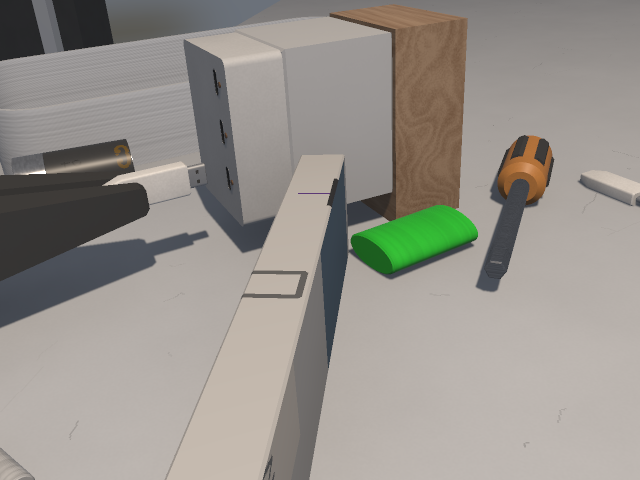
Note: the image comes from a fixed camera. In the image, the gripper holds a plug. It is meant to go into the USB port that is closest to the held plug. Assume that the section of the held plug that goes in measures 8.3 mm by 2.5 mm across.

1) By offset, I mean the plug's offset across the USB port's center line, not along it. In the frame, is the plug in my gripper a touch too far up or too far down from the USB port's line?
up
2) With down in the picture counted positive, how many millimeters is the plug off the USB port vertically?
-3.6 mm
